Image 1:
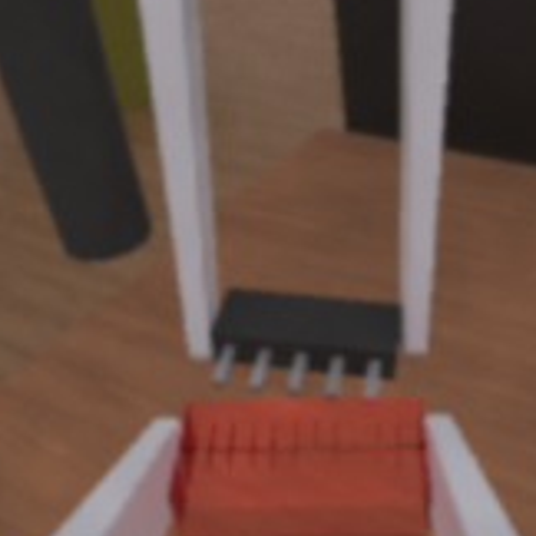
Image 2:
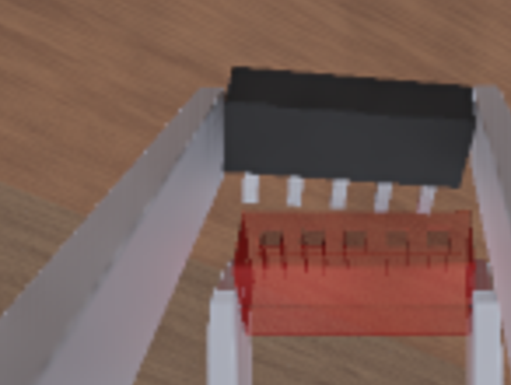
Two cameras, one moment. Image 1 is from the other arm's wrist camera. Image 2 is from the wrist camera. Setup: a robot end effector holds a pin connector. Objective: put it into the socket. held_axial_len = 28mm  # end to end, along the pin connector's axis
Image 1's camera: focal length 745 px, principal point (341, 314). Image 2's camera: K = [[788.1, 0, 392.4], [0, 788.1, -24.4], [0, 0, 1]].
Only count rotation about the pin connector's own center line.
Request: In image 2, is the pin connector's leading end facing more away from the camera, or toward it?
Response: away

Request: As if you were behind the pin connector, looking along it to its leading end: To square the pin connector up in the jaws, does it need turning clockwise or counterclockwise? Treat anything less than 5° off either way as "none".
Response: none
